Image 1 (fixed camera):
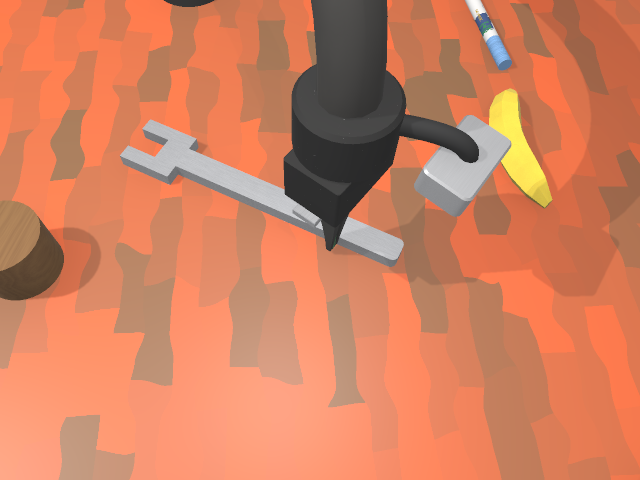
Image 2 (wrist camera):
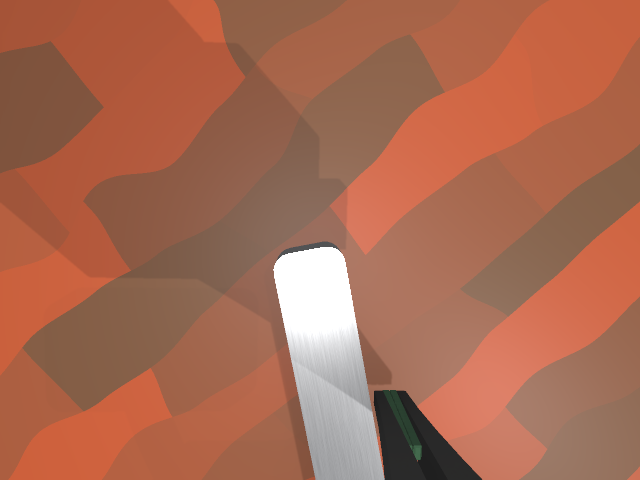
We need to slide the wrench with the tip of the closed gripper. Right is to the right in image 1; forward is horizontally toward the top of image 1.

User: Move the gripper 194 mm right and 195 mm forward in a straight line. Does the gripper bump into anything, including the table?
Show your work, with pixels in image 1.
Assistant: Path of the gripper's tip: [331, 246] to [505, 94]
Height above the table: 6 mm to 6 mm
After 1 mm, a finger hits the wrench at [334, 235].
Answer: Yes
